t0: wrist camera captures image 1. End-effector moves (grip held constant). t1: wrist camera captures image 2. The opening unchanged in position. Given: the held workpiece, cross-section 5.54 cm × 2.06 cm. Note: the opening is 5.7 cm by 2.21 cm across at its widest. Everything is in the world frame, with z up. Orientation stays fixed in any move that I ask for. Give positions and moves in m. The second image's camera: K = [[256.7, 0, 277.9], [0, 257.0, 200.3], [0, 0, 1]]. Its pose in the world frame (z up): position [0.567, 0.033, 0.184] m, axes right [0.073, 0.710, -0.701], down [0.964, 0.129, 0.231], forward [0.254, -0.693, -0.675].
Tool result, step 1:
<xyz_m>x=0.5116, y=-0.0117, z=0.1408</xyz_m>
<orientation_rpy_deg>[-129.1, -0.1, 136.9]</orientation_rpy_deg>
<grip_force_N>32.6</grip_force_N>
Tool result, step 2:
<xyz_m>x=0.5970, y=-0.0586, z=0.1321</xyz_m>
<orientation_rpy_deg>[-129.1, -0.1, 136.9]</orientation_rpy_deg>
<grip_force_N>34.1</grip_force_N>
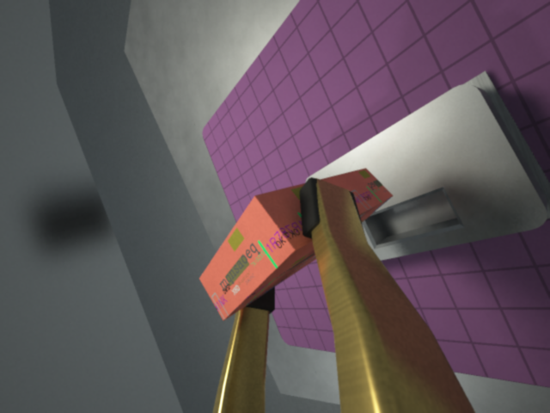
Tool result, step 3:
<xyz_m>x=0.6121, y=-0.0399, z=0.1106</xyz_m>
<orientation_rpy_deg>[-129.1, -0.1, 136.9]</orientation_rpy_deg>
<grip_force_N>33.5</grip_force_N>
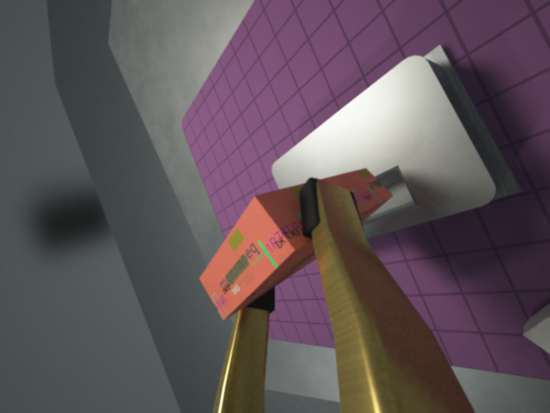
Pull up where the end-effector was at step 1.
x=0.5116, y=-0.0117, z=0.1408
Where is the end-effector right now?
x=0.6121, y=-0.0399, z=0.1106
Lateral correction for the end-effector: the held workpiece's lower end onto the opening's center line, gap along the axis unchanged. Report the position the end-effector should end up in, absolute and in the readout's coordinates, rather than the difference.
x=0.6118, y=-0.0393, z=0.1106
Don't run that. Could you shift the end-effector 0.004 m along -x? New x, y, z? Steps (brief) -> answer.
Now at x=0.6121, y=-0.0399, z=0.1106
Move by x=-0.0040, y=0.0000, z=0.0000
x: 0.6121 - 0.0040 = 0.6081
y: -0.0399 + 0.0000 = -0.0399
z: 0.1106 + 0.0000 = 0.1106
Final answer: x=0.6081, y=-0.0399, z=0.1106
